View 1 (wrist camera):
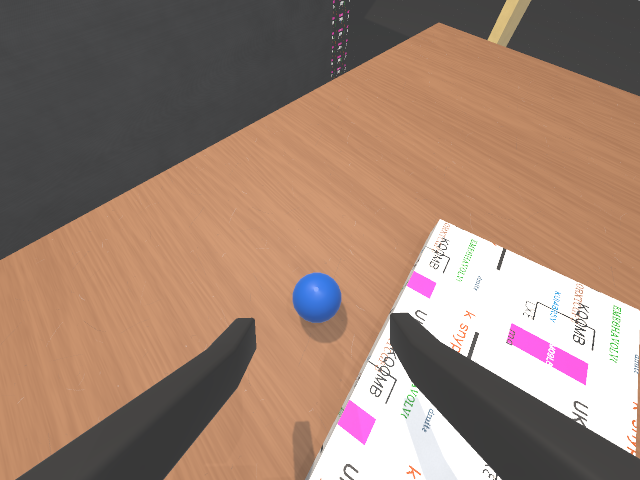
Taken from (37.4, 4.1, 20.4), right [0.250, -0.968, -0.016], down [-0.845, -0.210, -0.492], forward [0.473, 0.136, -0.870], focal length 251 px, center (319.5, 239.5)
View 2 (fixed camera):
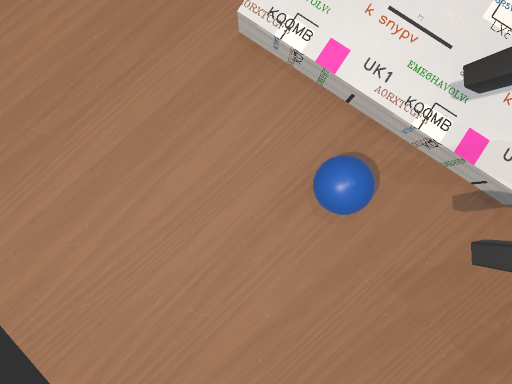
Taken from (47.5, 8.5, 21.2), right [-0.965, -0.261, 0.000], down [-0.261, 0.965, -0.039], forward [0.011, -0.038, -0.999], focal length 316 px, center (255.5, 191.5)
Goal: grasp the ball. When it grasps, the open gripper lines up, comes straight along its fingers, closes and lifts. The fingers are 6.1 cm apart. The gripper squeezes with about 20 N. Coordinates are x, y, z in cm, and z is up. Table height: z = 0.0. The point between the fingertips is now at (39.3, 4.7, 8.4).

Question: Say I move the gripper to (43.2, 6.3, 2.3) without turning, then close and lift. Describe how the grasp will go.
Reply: It's held firmly, and lifts cleanly.

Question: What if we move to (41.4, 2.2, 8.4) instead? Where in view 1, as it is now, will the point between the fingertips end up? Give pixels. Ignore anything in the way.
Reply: (382, 300)

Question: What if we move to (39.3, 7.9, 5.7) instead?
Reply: (268, 325)

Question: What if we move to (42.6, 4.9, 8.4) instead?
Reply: (334, 264)
